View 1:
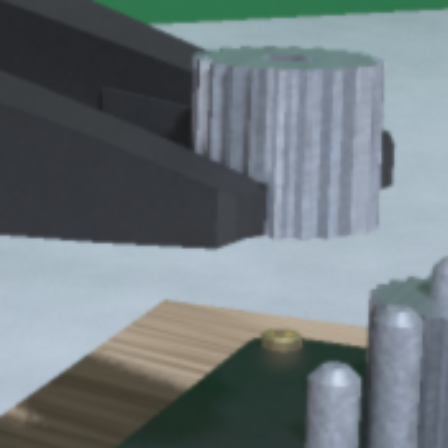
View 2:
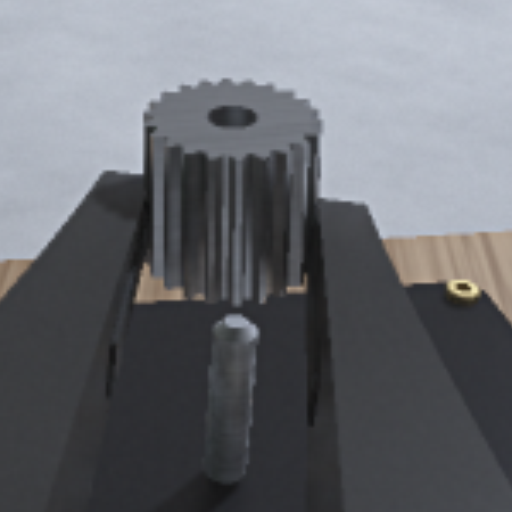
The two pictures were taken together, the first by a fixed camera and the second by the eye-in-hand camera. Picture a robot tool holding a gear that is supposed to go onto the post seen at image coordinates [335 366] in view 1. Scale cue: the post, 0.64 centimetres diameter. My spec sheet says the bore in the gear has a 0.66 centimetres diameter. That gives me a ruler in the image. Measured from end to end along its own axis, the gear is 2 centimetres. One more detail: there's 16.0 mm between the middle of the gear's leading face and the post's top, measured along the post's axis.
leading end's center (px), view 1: (283, 222)
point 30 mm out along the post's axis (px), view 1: (347, 125)
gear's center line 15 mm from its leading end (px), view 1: (287, 101)
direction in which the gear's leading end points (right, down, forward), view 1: [-0.01, 0.99, 0.17]
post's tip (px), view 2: (236, 321)
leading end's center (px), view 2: (230, 254)
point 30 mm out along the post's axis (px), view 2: (251, 129)
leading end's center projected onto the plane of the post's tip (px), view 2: (221, 359)
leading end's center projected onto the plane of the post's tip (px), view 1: (277, 347)

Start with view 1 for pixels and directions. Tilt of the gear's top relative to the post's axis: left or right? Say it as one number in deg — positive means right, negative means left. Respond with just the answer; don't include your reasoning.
-0.5

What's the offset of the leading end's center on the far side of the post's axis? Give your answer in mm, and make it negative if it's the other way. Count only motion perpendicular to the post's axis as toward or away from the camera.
6.7

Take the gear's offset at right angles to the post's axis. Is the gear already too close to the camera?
No

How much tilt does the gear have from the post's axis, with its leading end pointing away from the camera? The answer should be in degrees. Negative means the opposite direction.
-4.0

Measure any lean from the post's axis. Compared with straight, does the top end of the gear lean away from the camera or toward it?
away

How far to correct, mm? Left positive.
-7.1 mm

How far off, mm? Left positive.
7.1 mm

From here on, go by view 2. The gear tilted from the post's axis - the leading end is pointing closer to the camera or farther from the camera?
farther

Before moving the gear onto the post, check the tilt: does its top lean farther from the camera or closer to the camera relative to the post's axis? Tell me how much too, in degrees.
2.7° closer
